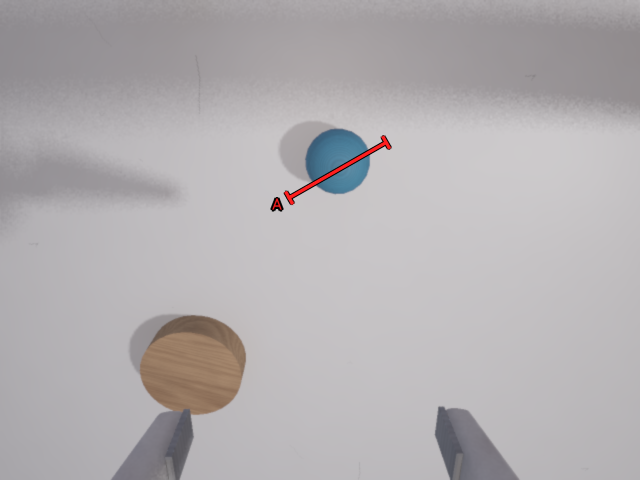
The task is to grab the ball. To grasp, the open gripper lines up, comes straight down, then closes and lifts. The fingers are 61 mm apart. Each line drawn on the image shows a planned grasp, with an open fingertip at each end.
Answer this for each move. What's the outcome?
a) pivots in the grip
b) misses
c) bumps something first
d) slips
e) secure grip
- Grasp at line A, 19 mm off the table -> e
